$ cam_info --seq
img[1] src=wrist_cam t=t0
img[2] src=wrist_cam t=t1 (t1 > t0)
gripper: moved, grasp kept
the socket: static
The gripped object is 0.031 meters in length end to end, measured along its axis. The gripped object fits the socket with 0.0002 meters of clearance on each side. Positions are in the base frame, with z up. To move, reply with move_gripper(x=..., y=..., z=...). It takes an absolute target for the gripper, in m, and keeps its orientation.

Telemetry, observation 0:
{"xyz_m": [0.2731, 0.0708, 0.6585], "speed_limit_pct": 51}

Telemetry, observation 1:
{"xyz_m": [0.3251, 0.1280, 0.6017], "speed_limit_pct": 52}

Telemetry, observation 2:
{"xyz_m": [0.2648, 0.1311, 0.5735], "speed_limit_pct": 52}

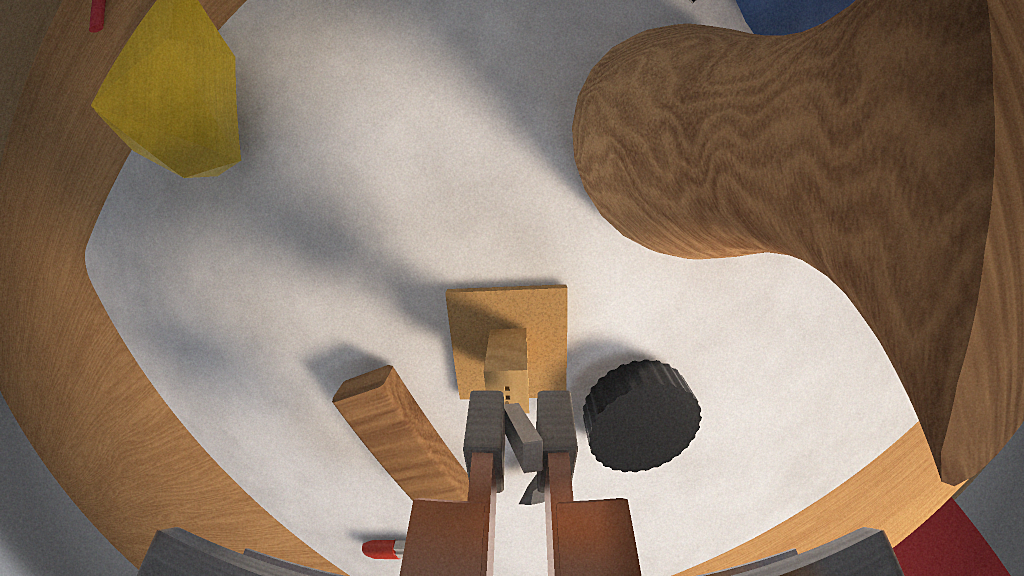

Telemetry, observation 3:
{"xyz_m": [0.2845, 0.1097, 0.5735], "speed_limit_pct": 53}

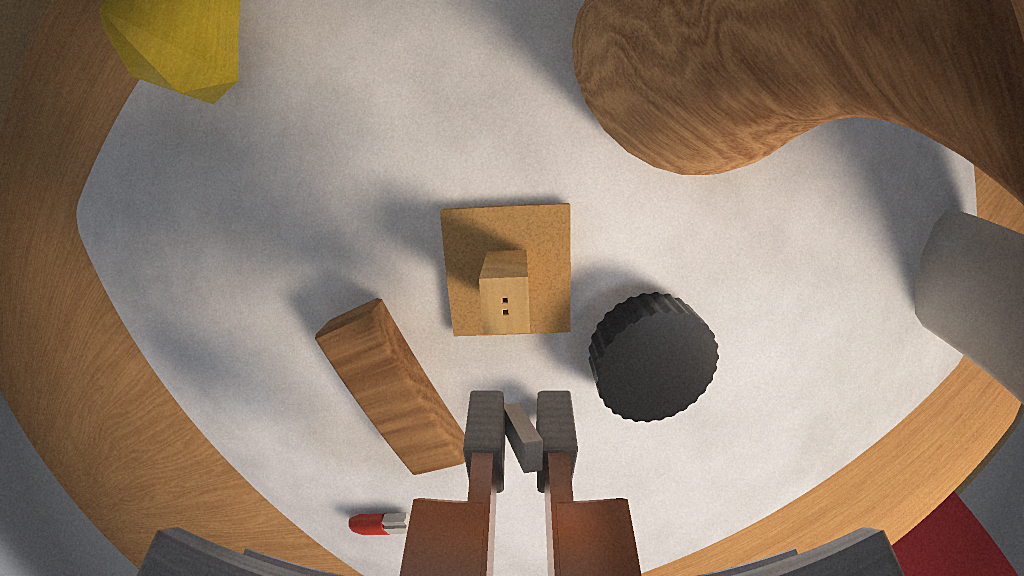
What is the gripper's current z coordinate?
0.5735 m
